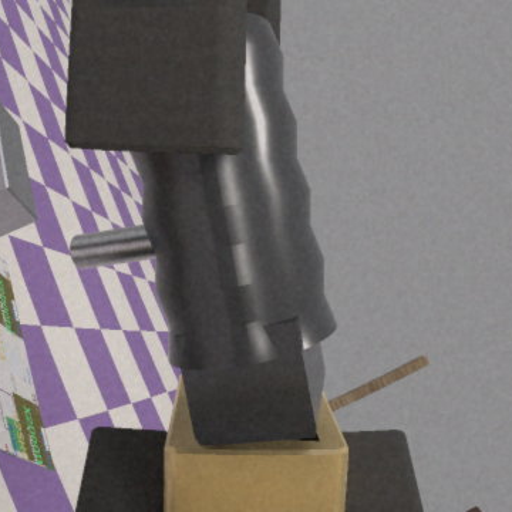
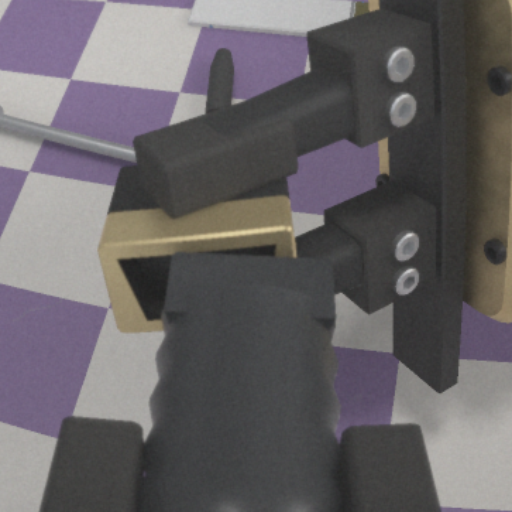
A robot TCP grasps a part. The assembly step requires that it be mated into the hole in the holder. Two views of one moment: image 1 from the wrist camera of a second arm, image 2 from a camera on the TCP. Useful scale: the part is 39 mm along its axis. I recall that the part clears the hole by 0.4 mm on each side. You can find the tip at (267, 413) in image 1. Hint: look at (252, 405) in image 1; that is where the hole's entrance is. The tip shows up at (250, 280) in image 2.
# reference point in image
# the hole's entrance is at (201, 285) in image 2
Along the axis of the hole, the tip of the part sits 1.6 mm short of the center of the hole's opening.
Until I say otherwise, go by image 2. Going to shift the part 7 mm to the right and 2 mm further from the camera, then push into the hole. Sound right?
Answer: No. That move goes the wrong way. Swing the part's back end 2° to the right and 12° nearer to the camera, pivoting on its tip. Twist it 9° anticlockwise, as seen from its back end. Move the part 7 mm to the left and 2 mm further from the camera. Then slide it straight in.
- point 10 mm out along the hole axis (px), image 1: (255, 319)
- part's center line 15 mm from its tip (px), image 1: (240, 272)
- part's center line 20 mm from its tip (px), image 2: (245, 398)
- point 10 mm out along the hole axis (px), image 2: (198, 329)
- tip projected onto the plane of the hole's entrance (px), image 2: (250, 273)
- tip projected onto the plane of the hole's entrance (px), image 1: (267, 427)

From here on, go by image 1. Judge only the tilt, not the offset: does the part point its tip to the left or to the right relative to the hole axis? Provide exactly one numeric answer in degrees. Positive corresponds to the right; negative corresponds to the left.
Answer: 12
